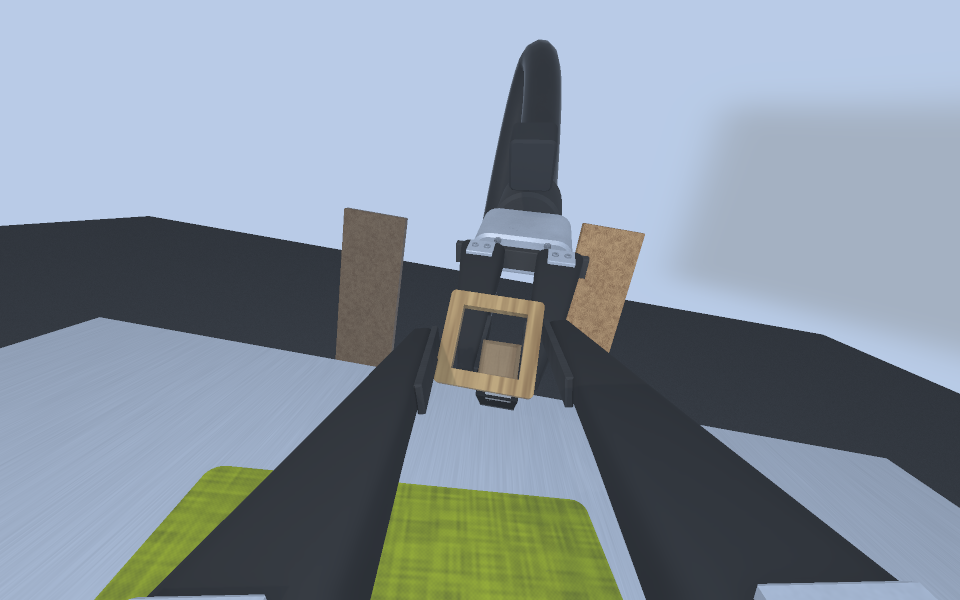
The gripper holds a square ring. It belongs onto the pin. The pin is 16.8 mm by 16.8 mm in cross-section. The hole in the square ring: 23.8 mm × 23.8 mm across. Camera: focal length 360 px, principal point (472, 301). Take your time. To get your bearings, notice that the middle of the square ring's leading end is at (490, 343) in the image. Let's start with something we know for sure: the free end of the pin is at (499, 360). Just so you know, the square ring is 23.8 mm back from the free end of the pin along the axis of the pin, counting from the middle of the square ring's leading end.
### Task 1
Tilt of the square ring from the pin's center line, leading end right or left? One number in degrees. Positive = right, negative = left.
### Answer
0

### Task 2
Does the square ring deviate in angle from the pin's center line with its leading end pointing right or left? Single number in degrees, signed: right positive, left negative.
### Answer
0

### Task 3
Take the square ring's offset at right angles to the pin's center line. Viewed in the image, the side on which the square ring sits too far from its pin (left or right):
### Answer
Left

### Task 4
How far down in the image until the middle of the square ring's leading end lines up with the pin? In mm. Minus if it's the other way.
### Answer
+1.3

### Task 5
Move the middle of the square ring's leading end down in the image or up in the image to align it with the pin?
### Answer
down

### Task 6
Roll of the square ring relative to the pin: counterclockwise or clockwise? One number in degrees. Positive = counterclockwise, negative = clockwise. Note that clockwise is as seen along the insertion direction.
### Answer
-1

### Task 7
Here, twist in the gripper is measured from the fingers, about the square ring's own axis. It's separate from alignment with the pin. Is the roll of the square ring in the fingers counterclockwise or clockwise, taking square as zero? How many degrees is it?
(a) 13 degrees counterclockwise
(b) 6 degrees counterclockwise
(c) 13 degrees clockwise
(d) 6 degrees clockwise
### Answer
c

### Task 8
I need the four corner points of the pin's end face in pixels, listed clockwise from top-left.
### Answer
(487, 343), (516, 347), (512, 377), (482, 372)

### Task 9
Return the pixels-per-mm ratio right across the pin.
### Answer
2.4

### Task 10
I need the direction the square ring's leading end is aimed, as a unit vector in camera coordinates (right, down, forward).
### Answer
[0.07, 0.35, 0.93]

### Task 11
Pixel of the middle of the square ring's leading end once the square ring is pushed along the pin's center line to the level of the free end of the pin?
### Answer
(491, 357)
